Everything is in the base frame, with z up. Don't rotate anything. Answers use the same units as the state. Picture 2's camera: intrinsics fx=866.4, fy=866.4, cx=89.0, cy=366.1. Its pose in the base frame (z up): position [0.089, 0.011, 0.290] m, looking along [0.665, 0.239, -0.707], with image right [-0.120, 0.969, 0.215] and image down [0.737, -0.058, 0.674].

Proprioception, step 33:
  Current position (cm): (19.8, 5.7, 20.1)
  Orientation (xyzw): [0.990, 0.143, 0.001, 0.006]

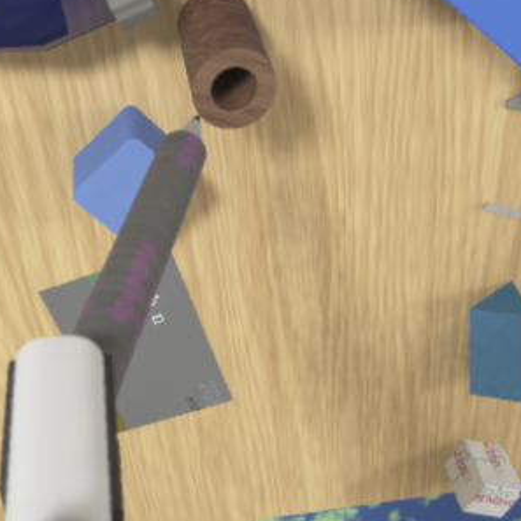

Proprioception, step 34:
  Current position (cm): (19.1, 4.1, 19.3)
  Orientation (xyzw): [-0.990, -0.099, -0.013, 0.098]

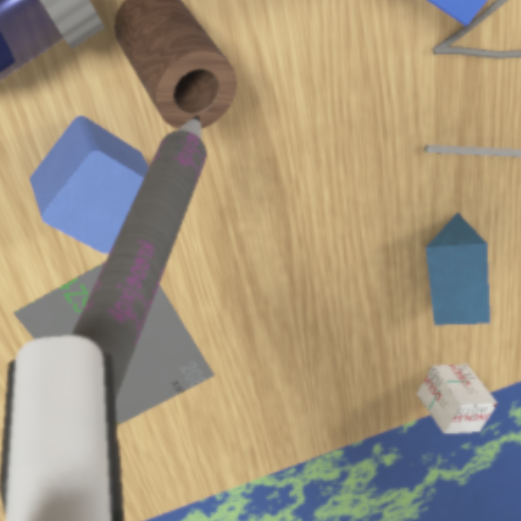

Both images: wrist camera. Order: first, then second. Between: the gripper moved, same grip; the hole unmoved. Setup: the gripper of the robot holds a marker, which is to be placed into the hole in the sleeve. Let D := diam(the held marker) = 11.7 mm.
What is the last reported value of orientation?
[-0.990, -0.099, -0.013, 0.098]
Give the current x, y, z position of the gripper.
(19.1, 4.1, 19.3)
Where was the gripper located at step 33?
(19.8, 5.7, 20.1)
